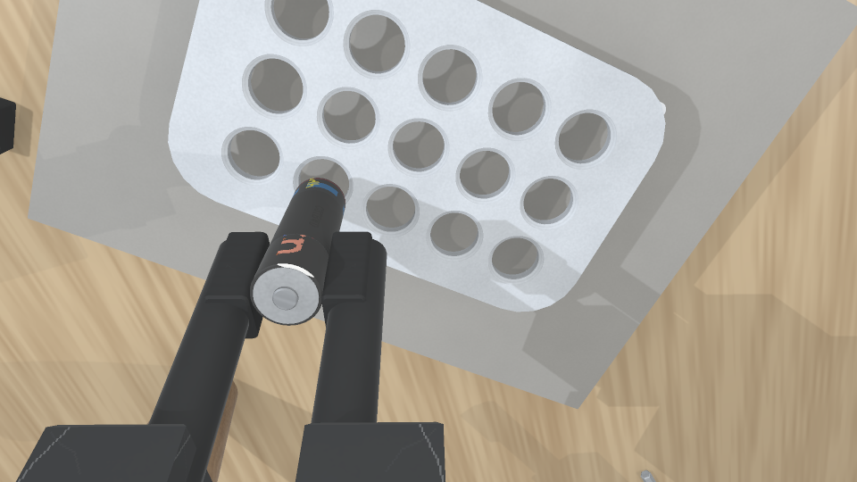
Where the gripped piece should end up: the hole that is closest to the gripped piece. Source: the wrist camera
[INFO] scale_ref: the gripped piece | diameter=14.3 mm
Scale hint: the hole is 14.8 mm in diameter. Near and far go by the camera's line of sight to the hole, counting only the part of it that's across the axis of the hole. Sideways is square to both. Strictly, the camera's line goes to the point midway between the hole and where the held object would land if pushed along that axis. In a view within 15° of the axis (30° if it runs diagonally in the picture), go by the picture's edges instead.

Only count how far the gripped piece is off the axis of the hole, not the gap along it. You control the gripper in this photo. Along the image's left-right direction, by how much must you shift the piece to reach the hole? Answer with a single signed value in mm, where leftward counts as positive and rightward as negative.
+1 mm
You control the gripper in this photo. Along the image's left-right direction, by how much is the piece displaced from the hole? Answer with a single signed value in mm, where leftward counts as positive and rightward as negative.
-1 mm
